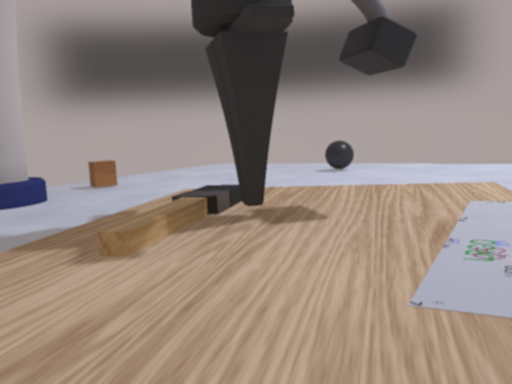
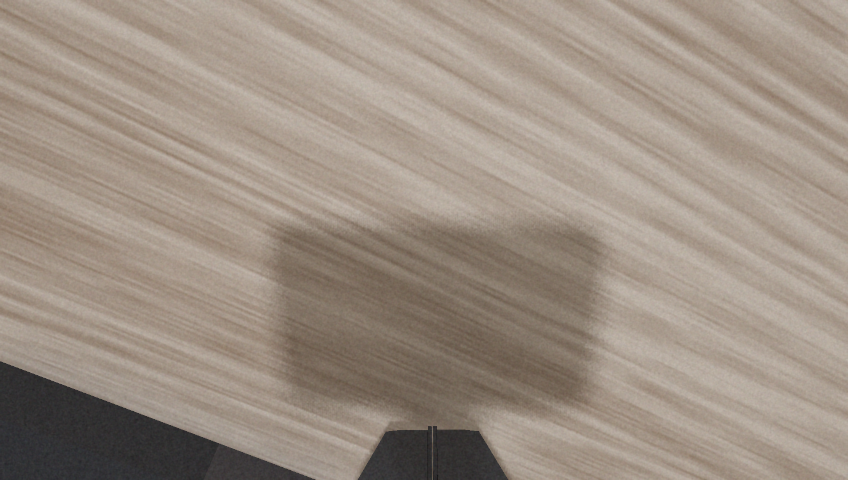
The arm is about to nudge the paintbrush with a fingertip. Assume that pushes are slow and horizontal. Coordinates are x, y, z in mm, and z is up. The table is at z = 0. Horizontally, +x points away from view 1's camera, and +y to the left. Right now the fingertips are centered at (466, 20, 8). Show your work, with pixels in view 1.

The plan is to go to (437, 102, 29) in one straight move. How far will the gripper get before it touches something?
Path of the gripper's tip: (252, 204) to (109, 183)
Height above the table: 8 mm to 29 mm
Nothing is in the way.
Answer: All the way
